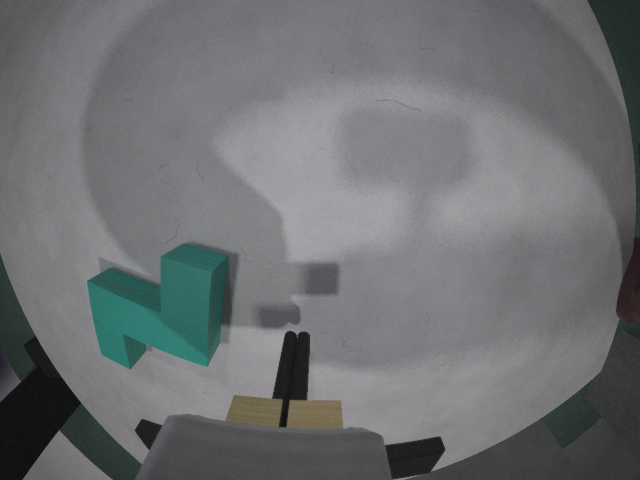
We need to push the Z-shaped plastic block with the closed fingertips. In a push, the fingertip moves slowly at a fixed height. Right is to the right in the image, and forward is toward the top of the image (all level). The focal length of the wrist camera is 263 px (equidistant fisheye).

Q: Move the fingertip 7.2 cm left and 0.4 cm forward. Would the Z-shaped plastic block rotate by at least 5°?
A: No

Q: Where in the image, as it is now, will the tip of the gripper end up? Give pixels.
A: (161, 321)
